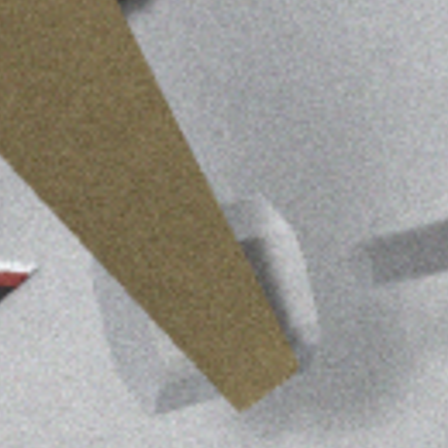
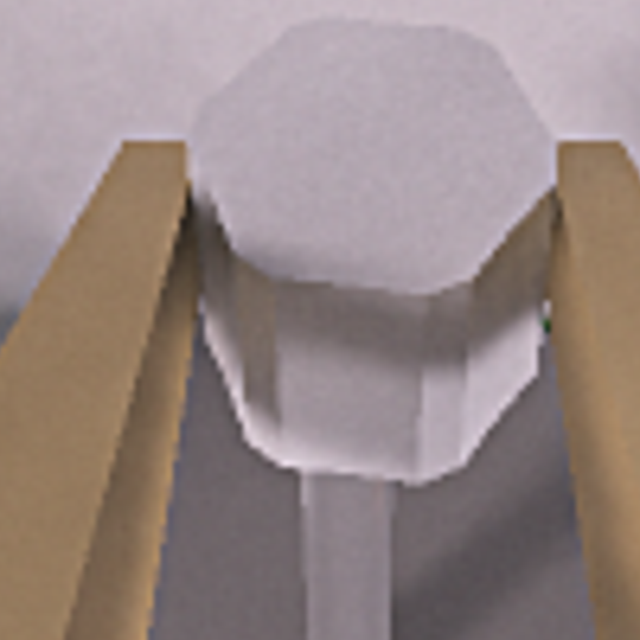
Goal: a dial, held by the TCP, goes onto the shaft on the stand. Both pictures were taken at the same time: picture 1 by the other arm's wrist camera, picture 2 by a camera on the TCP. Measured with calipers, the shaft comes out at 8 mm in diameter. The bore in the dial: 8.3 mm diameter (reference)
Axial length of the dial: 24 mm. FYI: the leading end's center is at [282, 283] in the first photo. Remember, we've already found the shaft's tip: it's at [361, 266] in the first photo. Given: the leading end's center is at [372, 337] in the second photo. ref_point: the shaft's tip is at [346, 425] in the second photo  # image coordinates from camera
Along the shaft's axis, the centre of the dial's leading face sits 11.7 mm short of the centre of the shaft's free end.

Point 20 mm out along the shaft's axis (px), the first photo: [233, 299]
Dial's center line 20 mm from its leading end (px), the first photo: [149, 318]
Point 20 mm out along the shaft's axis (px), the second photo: [344, 280]
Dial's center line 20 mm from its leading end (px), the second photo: [372, 176]
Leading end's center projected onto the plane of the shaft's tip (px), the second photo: [372, 418]
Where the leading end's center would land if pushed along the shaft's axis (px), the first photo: [355, 265]
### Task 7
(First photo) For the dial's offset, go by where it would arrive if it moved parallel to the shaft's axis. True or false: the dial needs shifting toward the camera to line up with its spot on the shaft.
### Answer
True
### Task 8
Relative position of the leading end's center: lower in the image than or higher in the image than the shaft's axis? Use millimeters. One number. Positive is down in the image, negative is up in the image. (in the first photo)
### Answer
0
